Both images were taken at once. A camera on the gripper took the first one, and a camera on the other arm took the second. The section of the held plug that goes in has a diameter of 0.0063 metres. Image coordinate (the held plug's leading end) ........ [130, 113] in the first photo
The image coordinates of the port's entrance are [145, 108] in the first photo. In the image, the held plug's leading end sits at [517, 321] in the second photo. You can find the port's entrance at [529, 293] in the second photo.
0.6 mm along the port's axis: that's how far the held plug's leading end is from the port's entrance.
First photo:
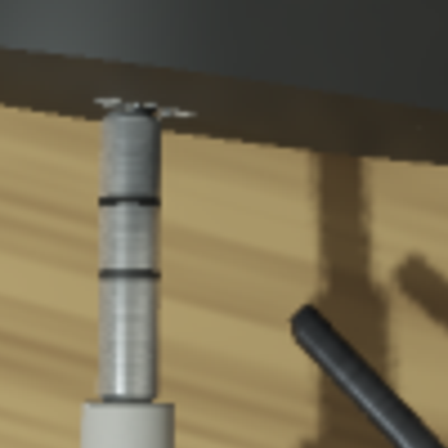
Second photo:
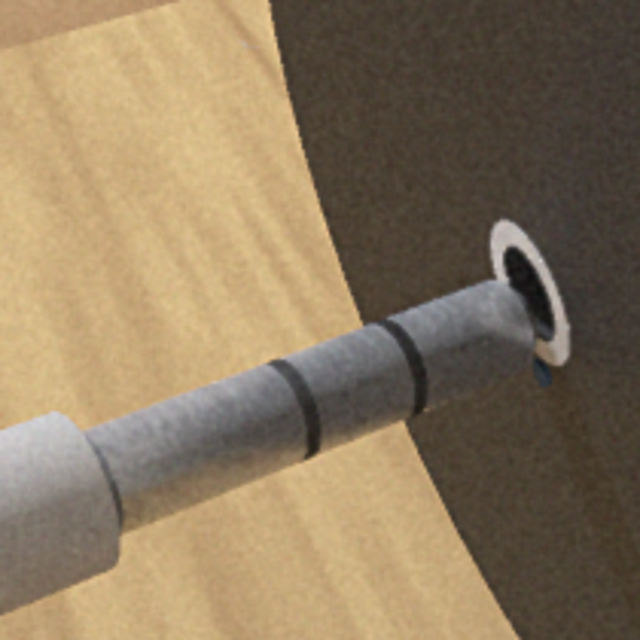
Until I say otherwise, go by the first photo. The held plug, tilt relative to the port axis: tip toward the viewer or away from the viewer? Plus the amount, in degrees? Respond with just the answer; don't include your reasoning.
9° away
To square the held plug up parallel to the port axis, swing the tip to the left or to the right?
right
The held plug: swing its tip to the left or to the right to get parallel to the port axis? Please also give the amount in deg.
8° right
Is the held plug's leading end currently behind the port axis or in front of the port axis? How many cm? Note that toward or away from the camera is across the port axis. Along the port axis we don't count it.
0.3 cm behind
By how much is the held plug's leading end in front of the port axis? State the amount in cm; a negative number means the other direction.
-0.3
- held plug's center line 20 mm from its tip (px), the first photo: [129, 305]
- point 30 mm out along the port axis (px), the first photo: [101, 396]
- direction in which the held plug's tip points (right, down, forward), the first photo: [0.02, -0.99, 0.11]
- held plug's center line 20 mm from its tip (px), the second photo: [241, 429]
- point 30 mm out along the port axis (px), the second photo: [72, 492]
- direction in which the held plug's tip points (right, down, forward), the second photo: [0.72, -0.26, 0.64]
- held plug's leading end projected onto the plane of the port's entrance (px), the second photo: [525, 318]
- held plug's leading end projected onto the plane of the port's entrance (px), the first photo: [131, 108]
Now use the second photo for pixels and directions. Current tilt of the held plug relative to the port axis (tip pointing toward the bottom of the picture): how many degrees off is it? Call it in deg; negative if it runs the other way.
2
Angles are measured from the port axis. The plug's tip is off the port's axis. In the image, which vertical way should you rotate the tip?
Up
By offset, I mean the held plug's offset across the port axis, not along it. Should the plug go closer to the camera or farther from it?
Closer
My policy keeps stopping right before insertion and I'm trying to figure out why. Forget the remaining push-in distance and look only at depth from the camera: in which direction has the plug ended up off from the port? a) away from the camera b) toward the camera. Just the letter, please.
a
